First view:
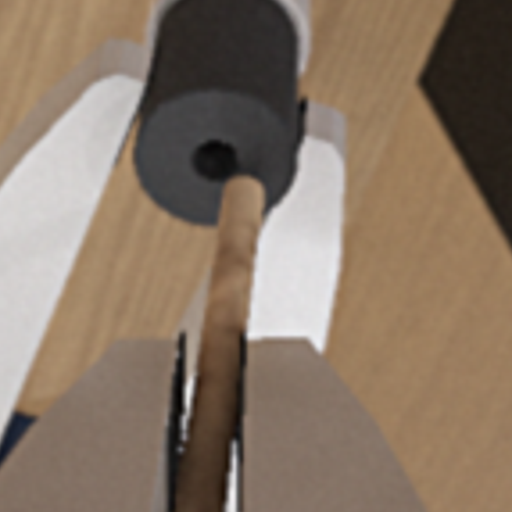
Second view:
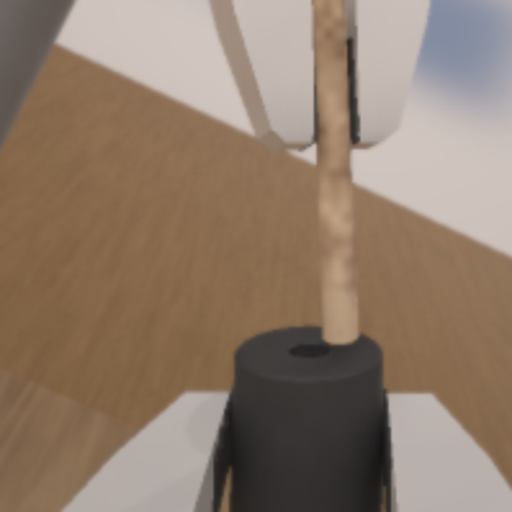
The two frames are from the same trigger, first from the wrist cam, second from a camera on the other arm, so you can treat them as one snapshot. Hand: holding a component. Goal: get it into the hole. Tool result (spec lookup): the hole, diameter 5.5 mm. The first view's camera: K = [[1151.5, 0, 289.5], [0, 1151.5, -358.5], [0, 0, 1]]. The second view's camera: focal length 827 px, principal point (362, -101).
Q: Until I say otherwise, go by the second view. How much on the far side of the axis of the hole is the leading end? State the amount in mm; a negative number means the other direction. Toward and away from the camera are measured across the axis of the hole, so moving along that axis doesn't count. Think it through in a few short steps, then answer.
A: The second view: leading end at (340, 339), hole at (309, 349)
The first view: leading end at (244, 191), hole at (215, 161)
Let g be the gap along the axis, d the offset away from the second view's camera, and s the offset to the right in the second view
s ≈ 4.1 mm
In the second view it looks 1.1 mm out along the axis: 0.95 g + 0.31 d - 0.01 s = 1.1
In the first view it looks 3.0 mm out along the axis: 0.64 g - 0.75 d + 0.18 s = 3.0
Solving: g = 1.7 mm, d = -1.6 mm
=> -1.6

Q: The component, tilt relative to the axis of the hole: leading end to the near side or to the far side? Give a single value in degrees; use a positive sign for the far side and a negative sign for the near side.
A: 1

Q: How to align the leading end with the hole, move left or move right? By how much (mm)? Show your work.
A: Leading end at (340, 339), hole at (309, 349)
Gap along the axis ≈ 1.7 mm
Pushed straight in, it lands at (340, 353)
Its miss has a component of 31.4 px right
Scale that way ≈ 7.59 px/mm
Offset = 31.4 / 7.59 = 4.1 mm
=> left, 4.1 mm

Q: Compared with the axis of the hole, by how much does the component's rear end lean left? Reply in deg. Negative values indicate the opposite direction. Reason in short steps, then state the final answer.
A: Leading end at (340, 339)
30 mm back along its center line: (332, 105)
If it were straight, that would be at (343, 104)
The difference has a component of 11.9 px left
At about 7.28 px/mm, that's 11.9 / 7.28 = 1.6 mm
Its rear end leans asin(1.6 / 30) = 3° that way, so its leading end points right
=> 3

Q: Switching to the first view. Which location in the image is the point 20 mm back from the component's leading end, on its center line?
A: (224, 335)

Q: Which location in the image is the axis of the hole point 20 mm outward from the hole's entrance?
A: (202, 299)

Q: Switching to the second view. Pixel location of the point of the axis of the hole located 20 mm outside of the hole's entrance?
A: (312, 191)

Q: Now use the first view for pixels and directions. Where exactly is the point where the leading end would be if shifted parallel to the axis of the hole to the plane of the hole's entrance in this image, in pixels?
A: (244, 181)

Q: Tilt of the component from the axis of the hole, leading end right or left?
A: right
